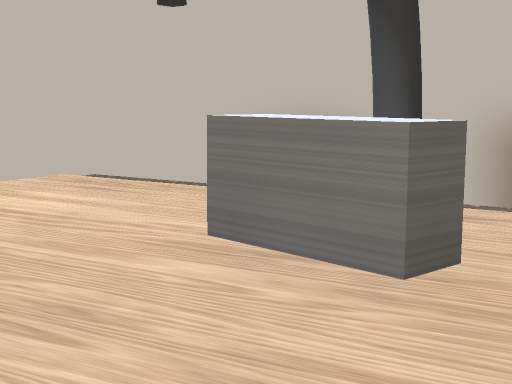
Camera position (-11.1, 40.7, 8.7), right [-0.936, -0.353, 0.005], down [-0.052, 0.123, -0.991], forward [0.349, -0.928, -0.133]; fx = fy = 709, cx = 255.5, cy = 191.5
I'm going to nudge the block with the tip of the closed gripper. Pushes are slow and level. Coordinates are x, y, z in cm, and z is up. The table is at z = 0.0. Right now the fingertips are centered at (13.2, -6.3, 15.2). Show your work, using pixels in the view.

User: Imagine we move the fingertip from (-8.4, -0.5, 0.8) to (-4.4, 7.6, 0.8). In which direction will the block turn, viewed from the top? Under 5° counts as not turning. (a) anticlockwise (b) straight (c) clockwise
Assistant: Center of mass: (324, 183)
Path: (467, 237) to (368, 262)
Looking along the push, its line passes 6.2 cm left of the center of mass.
Pushing on the left turns it clockwise.
Answer: c
